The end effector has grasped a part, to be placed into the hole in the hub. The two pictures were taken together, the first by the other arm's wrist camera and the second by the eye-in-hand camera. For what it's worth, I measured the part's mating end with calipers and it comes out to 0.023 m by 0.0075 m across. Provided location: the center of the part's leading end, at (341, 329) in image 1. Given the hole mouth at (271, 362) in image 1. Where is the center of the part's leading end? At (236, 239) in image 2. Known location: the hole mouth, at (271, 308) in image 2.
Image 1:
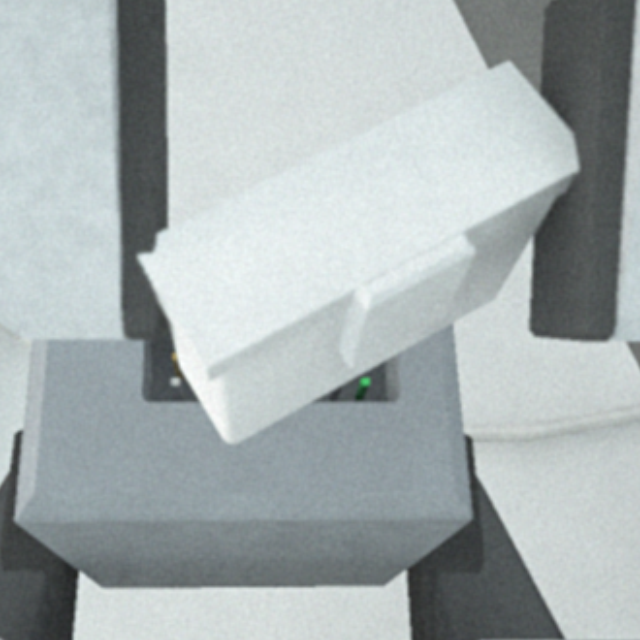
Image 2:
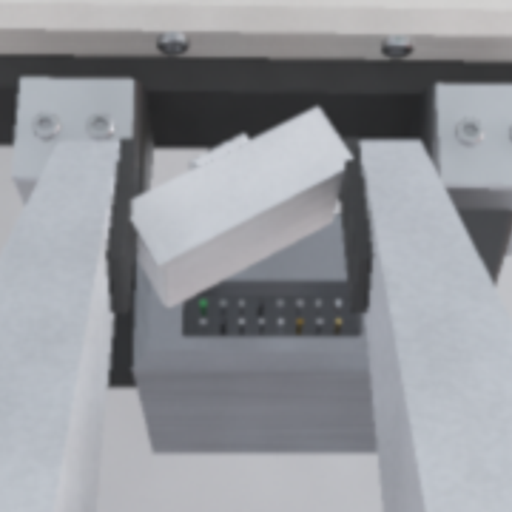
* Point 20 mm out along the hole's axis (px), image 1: (281, 244)
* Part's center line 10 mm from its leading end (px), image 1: (357, 257)
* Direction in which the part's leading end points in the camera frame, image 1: [-0.01, 0.33, 0.94]
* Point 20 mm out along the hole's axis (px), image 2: (276, 249)
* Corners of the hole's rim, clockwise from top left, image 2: (181, 279), (360, 280), (363, 337), (180, 337)
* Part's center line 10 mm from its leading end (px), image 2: (239, 205)
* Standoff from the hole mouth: 14 mm
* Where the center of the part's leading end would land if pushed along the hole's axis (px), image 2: (236, 282)
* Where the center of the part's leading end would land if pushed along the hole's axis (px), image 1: (322, 399)
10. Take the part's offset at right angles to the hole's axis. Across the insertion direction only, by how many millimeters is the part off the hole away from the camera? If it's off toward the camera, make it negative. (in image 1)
-3 mm
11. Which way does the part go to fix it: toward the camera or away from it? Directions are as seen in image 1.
Away from the camera, 3 mm.
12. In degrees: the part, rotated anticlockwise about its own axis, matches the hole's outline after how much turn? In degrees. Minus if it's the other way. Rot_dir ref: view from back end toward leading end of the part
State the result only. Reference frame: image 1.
-30
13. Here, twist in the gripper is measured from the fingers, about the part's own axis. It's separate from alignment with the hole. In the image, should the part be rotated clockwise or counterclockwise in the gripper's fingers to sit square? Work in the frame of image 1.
clockwise
